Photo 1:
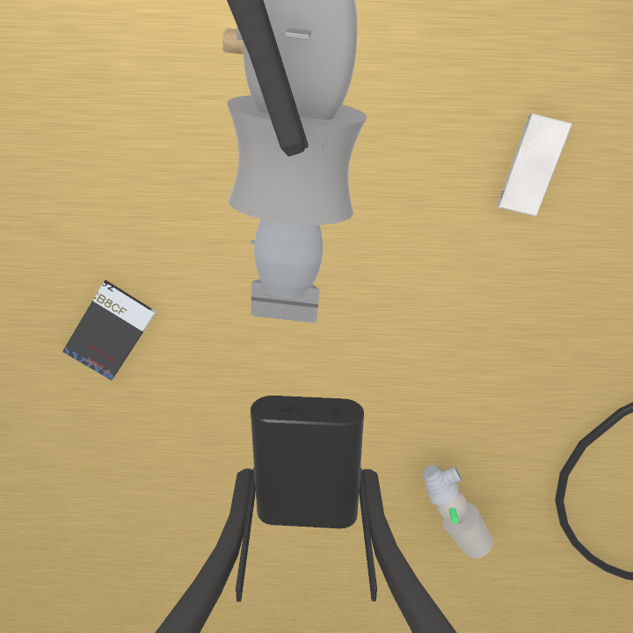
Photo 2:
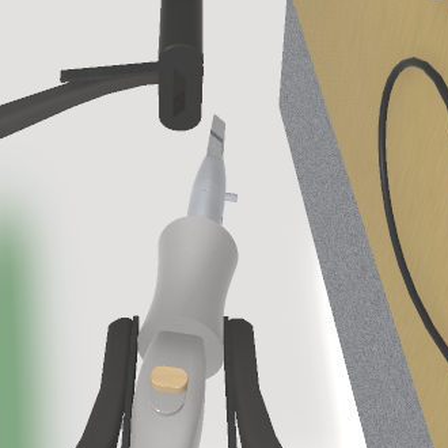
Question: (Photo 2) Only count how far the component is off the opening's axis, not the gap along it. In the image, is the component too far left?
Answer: No

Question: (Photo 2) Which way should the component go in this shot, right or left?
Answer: It should go left.

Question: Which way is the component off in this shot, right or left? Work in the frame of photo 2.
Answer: It's off to the right.

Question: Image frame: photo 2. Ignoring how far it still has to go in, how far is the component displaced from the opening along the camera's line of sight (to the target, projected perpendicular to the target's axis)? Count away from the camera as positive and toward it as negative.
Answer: -7.3 mm

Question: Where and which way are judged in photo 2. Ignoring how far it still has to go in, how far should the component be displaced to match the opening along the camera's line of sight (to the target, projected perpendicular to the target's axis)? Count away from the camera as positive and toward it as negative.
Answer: +7.3 mm

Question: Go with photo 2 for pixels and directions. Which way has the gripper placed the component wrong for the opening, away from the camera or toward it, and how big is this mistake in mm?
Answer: Toward the camera, 7.3 mm.

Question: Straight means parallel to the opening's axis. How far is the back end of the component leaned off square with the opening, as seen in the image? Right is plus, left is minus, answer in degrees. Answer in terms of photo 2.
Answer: -9°

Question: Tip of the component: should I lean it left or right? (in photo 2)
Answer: Left.

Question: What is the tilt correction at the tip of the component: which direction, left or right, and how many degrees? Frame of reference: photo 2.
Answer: Left, 9°

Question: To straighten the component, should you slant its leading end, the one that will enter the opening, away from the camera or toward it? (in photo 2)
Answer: away

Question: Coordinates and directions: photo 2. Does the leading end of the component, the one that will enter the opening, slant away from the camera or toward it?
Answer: toward

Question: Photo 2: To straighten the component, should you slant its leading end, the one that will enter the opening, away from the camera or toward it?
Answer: away
